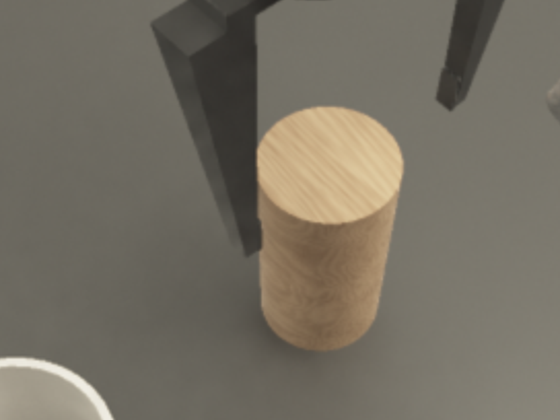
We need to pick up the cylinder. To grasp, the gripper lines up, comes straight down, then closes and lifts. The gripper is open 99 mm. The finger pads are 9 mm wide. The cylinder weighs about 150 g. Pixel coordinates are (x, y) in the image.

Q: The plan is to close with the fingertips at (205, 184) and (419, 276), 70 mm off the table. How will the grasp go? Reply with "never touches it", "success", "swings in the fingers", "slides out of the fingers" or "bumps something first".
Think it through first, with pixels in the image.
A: Way in: clear.
The fingers overlap it by 31 mm from their tips.
Width at the pads: 54 mm
Once gripped, the pads press on it about 10° from head-on.
Weight: about 150 g
Center of mass: (323, 239), 10 mm horizontally from the middle of where it's gripped
The pads can hold that.
Answer: success
